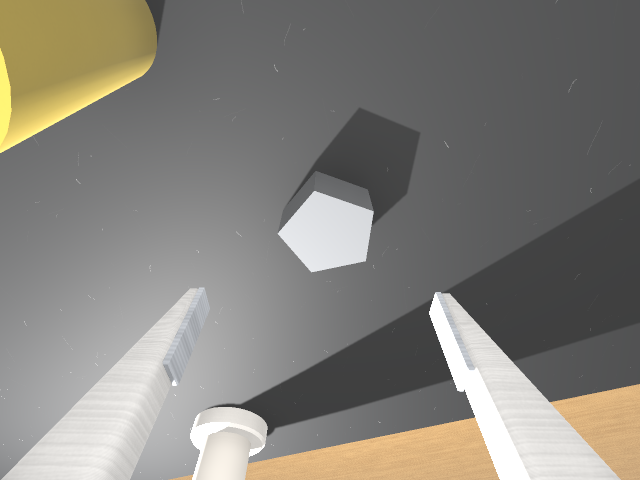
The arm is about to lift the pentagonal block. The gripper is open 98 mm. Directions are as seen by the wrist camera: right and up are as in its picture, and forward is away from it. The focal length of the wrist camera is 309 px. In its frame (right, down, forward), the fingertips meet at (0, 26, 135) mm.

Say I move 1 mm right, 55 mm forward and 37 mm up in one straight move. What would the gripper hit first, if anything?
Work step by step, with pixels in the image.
Path of the gripper's tip: (319, 300) to (321, 222)
Height above the table: 92 mm to 26 mm
Nothing is in the way.
Answer: Nothing
